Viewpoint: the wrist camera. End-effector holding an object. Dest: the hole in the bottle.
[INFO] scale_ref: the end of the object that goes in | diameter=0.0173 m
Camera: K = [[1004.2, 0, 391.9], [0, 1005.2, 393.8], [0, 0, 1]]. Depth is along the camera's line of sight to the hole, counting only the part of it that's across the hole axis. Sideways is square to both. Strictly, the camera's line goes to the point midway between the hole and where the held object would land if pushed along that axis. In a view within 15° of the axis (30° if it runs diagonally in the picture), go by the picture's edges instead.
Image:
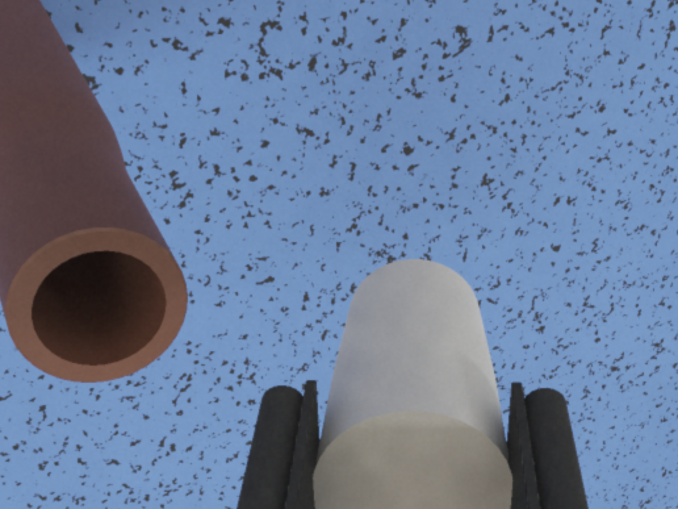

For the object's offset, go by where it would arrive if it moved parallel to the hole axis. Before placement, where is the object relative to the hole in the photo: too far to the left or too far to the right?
It's too far to the right.

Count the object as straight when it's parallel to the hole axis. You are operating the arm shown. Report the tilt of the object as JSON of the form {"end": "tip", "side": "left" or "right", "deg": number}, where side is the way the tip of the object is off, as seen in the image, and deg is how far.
{"end": "tip", "side": "right", "deg": 22}

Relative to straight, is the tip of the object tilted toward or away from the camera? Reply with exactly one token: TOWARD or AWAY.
AWAY

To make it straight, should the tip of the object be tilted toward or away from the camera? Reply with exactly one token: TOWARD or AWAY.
TOWARD

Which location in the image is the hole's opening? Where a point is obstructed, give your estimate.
(100, 310)

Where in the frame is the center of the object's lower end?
(414, 317)

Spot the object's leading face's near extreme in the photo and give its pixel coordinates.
(392, 262)

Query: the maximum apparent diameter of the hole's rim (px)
136 px

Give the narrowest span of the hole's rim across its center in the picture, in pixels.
113 px

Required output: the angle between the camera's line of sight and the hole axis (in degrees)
32°

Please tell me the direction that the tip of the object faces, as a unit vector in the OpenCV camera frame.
[0.02, -0.57, 0.82]

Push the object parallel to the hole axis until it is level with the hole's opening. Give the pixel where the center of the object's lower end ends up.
(313, 198)
